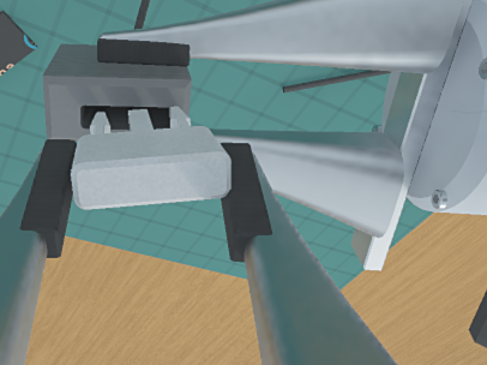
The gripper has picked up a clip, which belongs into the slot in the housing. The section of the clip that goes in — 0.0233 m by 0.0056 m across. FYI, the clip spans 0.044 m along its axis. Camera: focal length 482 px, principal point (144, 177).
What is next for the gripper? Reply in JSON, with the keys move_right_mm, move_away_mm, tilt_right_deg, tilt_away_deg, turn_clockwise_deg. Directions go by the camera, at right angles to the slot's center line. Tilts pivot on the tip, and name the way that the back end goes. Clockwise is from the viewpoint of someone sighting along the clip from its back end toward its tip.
{"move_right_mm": -2.7, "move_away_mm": 0.0, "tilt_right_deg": -3, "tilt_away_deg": 8, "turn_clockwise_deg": 5}

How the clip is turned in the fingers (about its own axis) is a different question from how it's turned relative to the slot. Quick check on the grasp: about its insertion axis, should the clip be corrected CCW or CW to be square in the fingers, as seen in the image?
CW

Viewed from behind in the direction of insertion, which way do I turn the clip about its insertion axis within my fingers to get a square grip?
Clockwise

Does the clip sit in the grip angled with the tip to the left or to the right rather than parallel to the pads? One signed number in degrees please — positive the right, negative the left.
-5
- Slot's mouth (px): (127, 118)
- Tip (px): (138, 120)
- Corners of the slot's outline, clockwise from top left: (79, 105), (175, 107), (173, 131), (80, 128)
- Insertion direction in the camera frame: [-0.02, -0.48, 0.88]
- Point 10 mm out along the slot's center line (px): (126, 133)
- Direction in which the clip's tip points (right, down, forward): [-0.07, -0.35, 0.93]
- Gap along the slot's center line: 1.1 mm
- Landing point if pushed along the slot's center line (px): (138, 118)
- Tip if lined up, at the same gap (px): (127, 119)
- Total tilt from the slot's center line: 8°
